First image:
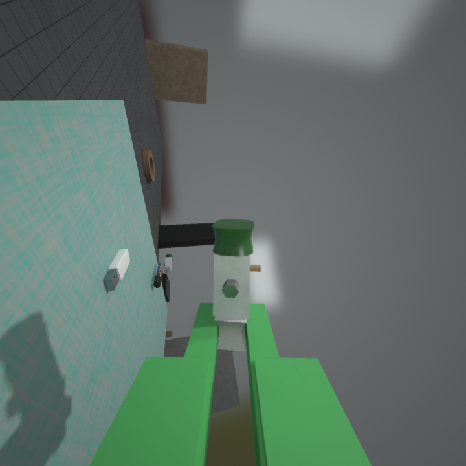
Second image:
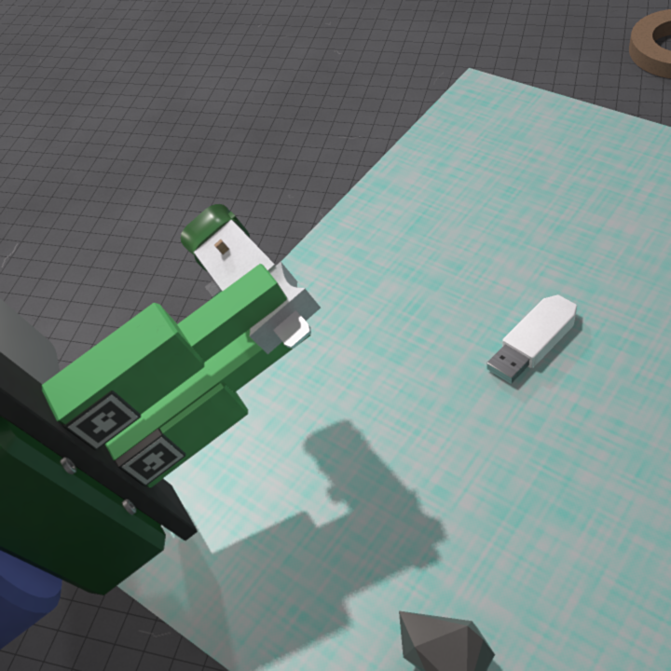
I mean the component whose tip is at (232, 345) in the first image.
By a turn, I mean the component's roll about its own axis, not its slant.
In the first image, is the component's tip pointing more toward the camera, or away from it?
away
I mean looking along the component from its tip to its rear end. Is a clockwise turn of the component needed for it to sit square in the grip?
yes
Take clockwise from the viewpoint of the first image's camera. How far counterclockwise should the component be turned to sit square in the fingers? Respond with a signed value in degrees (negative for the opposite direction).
4.8
